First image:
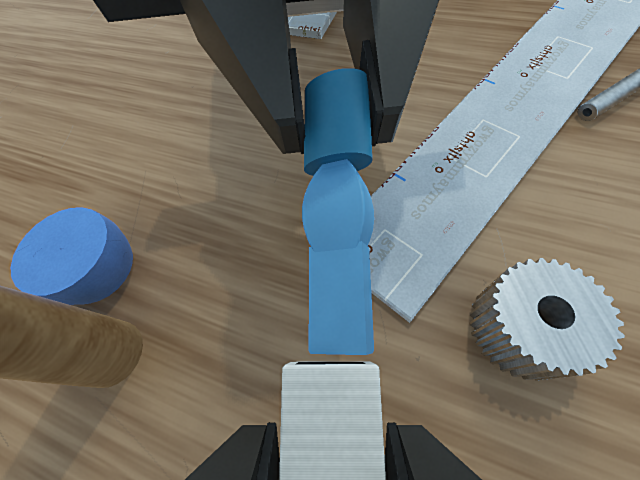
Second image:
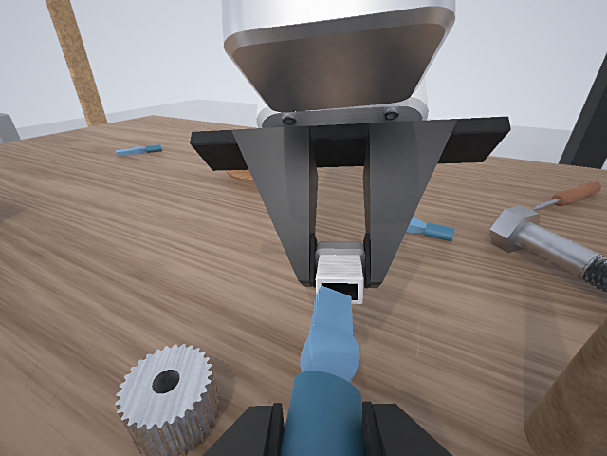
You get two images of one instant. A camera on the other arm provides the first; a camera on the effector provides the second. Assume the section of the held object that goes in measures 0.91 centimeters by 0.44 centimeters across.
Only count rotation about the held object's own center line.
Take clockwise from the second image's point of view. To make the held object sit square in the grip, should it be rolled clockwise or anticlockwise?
anticlockwise
